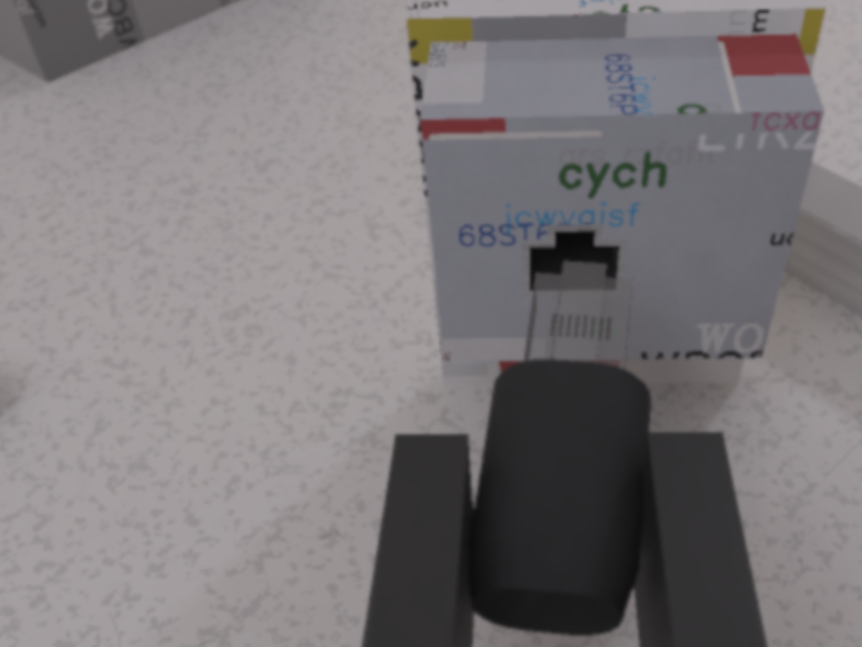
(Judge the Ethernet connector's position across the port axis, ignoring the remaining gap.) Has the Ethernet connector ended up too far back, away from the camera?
No
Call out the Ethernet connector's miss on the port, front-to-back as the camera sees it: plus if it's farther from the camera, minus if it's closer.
-4.3 mm
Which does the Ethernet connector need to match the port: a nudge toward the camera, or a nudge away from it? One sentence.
It needs a nudge away from the camera.
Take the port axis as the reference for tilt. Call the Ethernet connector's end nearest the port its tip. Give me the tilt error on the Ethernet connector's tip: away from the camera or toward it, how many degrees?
Toward the camera, 11°
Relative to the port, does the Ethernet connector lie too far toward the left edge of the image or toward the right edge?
It lies too far toward the right edge.
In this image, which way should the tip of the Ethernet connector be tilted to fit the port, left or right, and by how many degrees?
Left, 7 degrees
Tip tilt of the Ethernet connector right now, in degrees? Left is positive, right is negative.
-7°
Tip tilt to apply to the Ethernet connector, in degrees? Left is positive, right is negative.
+7°
